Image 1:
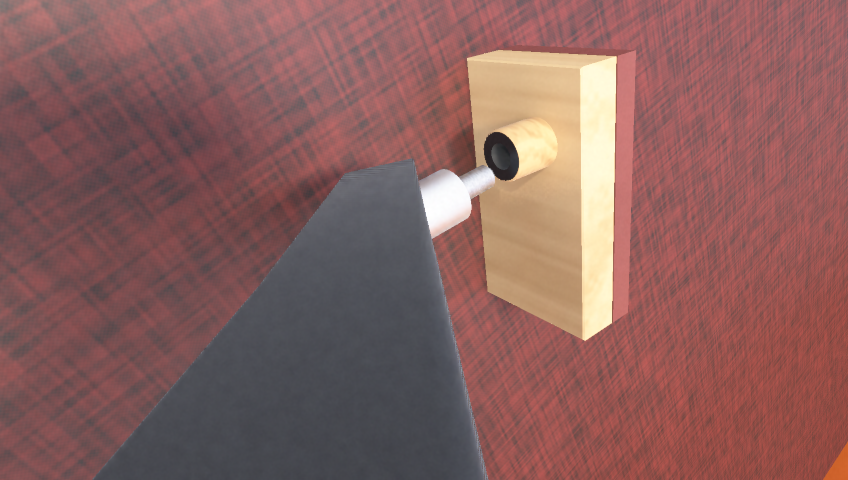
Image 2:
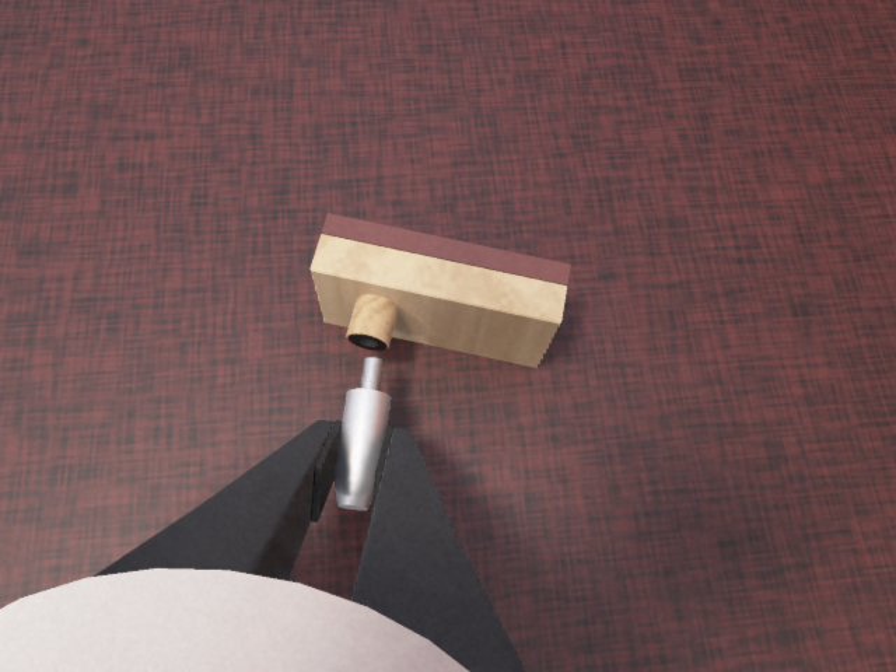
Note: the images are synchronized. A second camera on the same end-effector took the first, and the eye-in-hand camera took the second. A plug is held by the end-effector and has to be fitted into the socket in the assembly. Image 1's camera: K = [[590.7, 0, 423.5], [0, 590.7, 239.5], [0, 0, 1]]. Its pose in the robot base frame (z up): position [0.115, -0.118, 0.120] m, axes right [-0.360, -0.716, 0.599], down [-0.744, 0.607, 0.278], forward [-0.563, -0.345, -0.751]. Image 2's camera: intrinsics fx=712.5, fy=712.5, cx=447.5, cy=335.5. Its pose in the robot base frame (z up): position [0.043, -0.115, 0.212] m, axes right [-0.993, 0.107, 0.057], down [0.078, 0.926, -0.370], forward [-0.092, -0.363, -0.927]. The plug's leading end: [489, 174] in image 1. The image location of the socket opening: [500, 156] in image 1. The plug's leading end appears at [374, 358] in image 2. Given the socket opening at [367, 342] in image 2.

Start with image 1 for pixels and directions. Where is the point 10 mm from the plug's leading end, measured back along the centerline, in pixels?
[455, 193]
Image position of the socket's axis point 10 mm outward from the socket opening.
[467, 169]
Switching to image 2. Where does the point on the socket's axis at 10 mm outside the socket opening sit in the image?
[358, 375]
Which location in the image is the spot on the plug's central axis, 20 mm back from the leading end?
[364, 427]
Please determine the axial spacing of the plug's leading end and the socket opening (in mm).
4
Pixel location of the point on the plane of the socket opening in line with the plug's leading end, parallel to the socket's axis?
[378, 344]
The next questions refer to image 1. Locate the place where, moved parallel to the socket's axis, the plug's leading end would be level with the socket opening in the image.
[502, 169]
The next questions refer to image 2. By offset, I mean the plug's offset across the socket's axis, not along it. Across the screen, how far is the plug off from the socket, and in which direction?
3 mm to the right
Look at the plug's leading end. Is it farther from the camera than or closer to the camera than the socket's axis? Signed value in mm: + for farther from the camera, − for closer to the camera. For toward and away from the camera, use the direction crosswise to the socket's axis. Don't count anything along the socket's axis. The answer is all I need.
-1
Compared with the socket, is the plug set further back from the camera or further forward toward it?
Further forward
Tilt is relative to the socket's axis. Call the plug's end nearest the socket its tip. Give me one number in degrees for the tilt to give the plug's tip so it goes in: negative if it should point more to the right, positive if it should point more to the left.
-6°
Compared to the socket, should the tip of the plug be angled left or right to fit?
Right.
